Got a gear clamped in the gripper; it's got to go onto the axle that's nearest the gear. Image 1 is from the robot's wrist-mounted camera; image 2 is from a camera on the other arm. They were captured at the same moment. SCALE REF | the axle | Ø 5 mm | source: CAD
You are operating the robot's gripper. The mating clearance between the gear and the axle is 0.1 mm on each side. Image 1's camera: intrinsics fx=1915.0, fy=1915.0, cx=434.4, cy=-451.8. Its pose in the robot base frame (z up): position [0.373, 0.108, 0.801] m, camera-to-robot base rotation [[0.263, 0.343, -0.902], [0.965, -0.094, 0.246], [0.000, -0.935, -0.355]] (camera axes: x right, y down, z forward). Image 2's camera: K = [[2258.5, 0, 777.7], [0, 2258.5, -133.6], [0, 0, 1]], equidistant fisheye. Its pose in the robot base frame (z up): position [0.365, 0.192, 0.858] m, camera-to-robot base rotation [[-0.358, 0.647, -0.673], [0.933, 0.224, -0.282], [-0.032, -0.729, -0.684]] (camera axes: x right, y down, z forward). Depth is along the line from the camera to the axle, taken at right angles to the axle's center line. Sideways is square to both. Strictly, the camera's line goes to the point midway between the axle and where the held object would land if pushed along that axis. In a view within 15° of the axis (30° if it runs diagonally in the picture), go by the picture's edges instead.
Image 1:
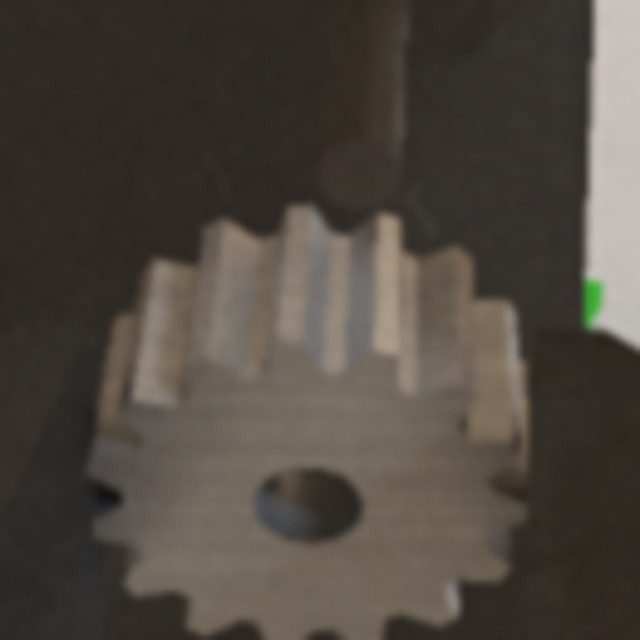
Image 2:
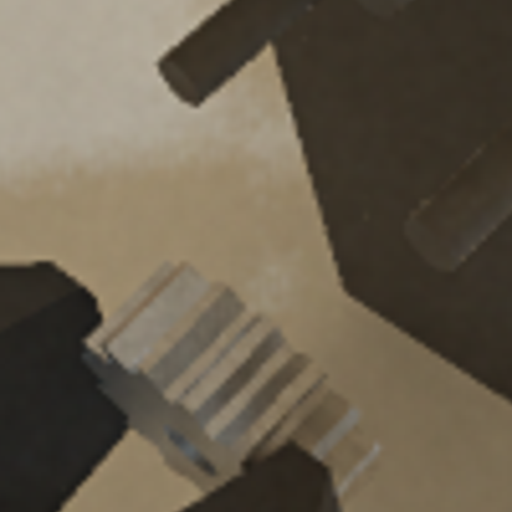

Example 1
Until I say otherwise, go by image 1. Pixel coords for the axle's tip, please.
[359, 175]
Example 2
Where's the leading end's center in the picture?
[317, 362]
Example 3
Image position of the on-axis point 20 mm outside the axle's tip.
[344, 439]
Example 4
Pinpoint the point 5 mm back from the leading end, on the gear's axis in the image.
[312, 443]
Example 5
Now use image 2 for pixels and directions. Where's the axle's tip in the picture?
[428, 245]
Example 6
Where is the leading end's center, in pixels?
[269, 367]
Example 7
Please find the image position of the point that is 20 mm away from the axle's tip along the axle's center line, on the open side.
[243, 424]
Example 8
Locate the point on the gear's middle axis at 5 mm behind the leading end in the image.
[223, 416]
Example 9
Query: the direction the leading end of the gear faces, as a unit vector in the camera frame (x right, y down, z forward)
[0.58, -0.62, 0.53]
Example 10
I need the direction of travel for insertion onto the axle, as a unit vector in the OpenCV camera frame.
[0.59, -0.57, 0.57]
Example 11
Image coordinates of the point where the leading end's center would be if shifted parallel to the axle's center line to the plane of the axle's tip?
[411, 231]
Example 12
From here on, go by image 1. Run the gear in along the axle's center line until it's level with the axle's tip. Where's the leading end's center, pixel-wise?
[332, 167]
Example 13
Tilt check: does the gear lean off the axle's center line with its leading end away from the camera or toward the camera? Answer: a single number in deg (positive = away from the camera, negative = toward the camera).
-4.0
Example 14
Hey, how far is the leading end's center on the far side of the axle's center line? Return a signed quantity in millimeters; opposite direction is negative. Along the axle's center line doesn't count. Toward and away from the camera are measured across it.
-0.4
